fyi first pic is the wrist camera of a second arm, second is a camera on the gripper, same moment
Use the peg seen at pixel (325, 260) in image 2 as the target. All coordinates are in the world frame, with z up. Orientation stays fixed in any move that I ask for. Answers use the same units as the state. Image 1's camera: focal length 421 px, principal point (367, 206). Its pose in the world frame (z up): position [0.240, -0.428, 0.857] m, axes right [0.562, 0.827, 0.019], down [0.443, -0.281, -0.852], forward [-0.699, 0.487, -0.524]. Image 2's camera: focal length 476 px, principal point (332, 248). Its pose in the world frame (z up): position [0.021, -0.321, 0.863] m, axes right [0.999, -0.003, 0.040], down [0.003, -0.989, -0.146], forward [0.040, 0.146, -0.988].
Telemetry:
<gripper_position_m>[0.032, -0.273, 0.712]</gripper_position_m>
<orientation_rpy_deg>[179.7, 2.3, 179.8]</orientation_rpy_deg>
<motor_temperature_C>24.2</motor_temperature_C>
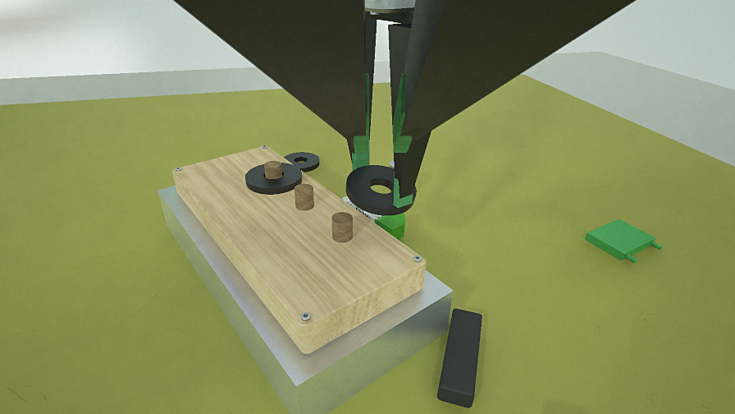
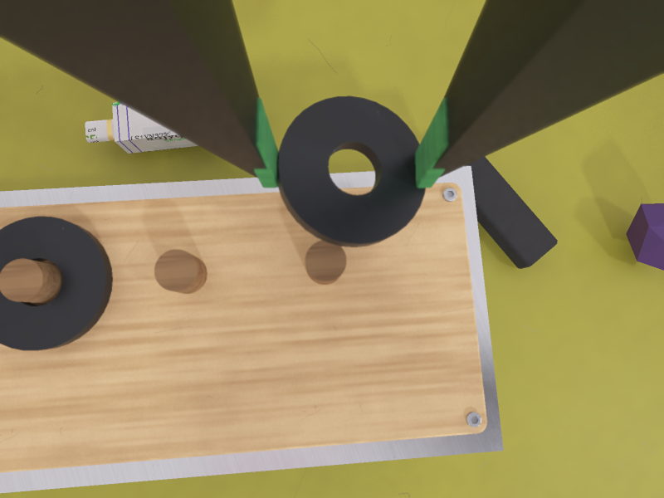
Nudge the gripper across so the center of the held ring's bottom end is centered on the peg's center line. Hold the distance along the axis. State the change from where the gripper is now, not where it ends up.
[-0.008, -0.027, 0.000]
